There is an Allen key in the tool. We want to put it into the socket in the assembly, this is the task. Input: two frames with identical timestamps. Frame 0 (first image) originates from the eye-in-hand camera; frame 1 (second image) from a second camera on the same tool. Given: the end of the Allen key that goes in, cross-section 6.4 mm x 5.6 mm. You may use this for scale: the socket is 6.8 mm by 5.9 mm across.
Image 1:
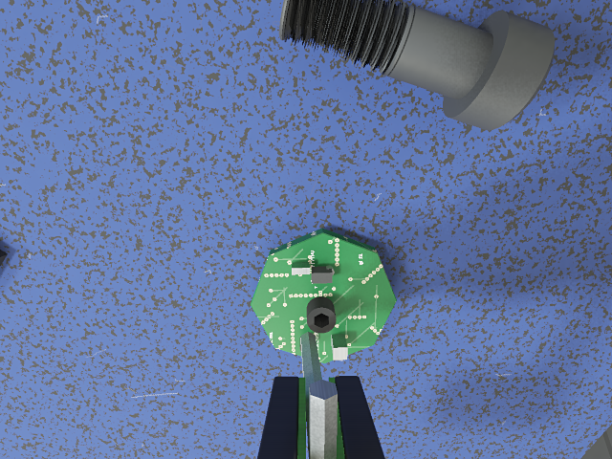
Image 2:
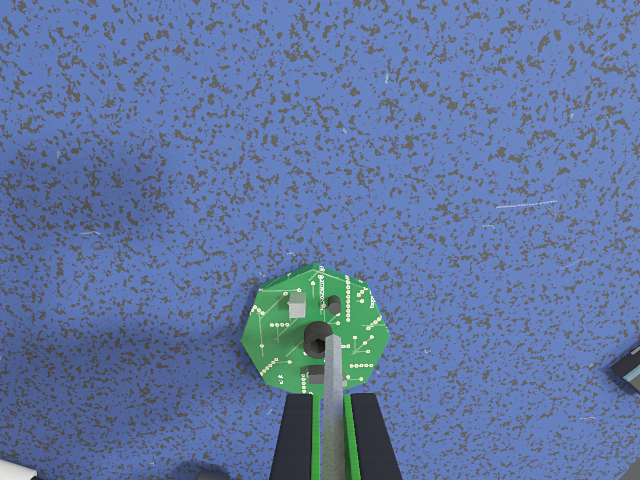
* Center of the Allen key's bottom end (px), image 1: (308, 338)
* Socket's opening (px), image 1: (321, 320)
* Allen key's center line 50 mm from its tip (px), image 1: (320, 449)
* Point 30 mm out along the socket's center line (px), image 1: (326, 376)
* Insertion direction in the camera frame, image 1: [-0.01, -0.29, 0.96]
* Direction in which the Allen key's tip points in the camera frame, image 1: [-0.05, -0.18, 0.98]
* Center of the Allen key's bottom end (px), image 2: (333, 340)
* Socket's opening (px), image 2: (318, 346)
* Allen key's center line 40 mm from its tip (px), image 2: (333, 446)
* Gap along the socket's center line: 4.1 mm
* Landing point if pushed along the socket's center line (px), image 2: (332, 334)
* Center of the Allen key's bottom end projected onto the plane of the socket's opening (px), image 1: (307, 332)

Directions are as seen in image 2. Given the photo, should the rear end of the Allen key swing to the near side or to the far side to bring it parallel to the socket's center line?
Near side

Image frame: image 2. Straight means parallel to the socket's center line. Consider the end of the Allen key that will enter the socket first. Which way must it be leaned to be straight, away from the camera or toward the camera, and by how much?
Away from the camera, 6°

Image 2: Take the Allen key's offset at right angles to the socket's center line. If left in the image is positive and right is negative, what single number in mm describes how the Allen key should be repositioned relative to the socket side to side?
+5.6 mm

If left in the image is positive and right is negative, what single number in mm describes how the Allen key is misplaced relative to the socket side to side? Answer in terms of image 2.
-5.6 mm

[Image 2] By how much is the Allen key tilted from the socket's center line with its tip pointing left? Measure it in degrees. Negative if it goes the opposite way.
-3

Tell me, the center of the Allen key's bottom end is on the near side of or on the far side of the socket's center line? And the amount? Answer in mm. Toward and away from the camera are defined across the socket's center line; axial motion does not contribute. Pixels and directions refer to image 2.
Near side, 5.0 mm

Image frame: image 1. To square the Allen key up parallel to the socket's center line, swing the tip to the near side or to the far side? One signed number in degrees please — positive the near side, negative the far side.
6

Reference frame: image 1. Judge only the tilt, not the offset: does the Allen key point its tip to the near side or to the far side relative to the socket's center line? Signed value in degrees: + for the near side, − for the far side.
-6

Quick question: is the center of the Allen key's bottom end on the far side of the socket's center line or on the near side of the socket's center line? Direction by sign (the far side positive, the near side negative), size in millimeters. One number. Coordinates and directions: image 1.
4.9

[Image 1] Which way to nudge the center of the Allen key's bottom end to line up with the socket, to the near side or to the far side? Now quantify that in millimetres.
Near side, 4.9 mm
